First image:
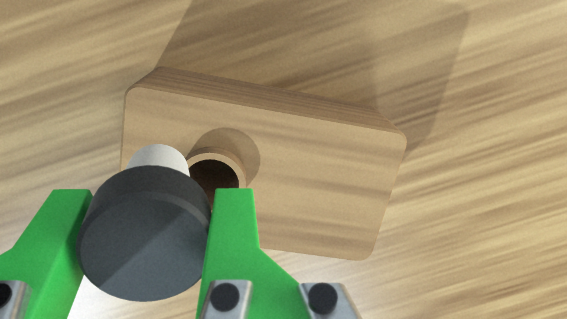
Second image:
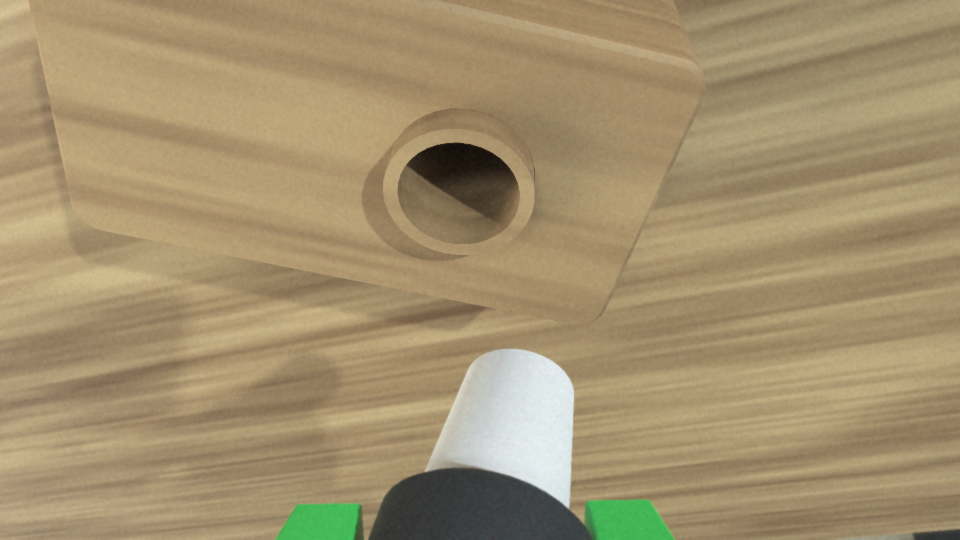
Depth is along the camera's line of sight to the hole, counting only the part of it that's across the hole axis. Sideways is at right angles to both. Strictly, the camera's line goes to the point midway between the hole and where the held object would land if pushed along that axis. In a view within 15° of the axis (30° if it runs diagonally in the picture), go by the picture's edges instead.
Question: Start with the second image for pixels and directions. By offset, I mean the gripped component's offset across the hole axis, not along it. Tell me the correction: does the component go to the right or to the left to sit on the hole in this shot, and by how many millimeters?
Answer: To the left, 10.9 millimeters
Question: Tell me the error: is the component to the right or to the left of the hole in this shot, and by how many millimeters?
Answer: To the right, 10.9 millimeters
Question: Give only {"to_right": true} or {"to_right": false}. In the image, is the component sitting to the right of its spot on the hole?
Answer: {"to_right": true}
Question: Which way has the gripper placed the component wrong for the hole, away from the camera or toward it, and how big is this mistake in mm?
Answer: Away from the camera, 15.1 mm.
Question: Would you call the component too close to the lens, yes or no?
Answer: No
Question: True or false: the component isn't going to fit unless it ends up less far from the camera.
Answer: True
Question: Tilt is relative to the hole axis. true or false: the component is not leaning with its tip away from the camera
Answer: false
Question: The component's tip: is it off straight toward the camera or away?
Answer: Away, by 2.7°.
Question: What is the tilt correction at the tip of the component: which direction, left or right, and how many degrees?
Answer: Left, 8.7°
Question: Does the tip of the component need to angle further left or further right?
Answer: Further left
